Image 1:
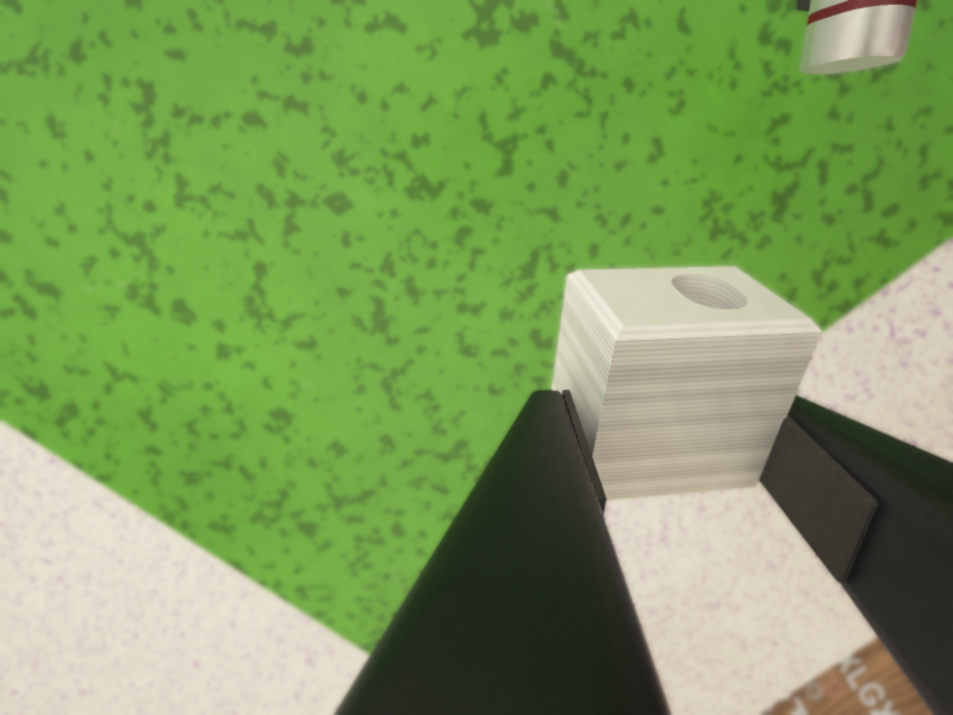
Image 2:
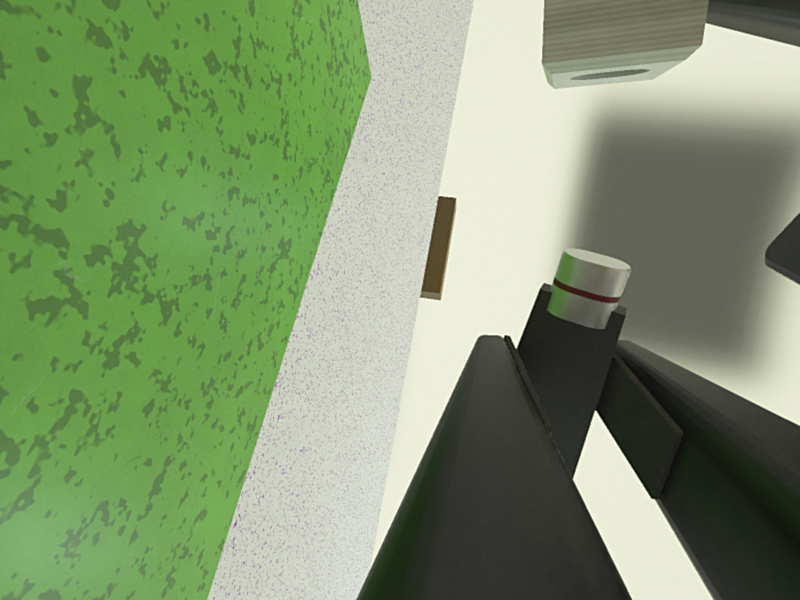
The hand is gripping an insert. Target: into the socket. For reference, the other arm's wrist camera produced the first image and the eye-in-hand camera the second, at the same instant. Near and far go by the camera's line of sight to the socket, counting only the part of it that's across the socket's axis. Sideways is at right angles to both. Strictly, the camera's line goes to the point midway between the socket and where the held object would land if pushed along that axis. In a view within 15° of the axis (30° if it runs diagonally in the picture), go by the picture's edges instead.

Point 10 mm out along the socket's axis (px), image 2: [602, 144]
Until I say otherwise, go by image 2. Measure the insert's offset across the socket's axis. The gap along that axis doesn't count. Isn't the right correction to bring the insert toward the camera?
No
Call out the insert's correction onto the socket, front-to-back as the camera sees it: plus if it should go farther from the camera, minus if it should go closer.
+9.0 mm
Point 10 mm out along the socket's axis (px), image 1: [730, 215]
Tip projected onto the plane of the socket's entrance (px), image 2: [613, 67]
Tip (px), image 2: [596, 258]
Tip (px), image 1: [848, 65]
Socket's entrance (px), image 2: [608, 74]
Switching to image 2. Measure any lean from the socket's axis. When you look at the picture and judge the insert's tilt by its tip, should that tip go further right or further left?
The tip should go further left.
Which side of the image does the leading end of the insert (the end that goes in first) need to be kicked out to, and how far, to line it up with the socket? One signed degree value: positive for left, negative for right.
14°
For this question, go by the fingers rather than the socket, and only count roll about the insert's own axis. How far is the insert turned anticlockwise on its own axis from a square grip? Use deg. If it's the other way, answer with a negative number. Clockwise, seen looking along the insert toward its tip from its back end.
+27
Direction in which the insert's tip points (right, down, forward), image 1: [0.00, 0.95, 0.31]
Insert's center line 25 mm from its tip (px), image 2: [548, 393]
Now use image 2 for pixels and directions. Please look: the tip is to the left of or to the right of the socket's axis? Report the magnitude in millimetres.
Right, 0.5 mm
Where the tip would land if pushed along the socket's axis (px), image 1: [769, 288]
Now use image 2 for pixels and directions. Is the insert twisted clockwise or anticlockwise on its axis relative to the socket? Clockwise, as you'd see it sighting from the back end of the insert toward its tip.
Anticlockwise
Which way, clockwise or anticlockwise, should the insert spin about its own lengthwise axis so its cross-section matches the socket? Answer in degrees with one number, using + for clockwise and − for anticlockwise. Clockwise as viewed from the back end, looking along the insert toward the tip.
+8
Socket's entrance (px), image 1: [708, 290]
